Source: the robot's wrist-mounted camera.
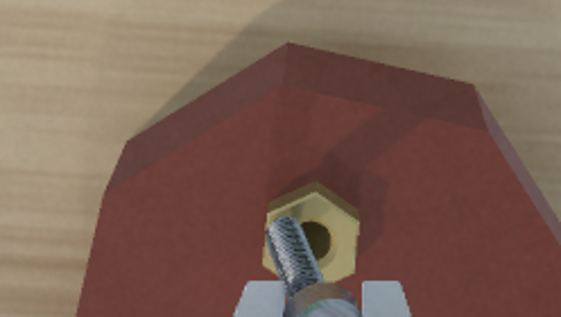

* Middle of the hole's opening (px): (310, 244)
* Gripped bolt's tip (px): (283, 233)
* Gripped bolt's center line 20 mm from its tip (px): (313, 309)
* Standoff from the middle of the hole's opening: 2.0 mm
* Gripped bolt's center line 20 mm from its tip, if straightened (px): (275, 312)
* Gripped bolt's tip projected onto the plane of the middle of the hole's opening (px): (283, 226)

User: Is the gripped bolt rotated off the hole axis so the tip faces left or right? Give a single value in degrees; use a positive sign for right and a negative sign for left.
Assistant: -15

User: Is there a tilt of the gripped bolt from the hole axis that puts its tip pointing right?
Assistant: No

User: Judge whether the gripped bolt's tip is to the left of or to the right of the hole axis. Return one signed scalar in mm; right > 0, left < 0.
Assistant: -4.5

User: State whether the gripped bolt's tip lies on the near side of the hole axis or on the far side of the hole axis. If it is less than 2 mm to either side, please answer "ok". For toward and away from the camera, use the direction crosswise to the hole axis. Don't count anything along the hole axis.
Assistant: Near side

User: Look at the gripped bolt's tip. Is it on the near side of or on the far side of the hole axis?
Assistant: Near side
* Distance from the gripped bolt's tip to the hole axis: 5.3 mm
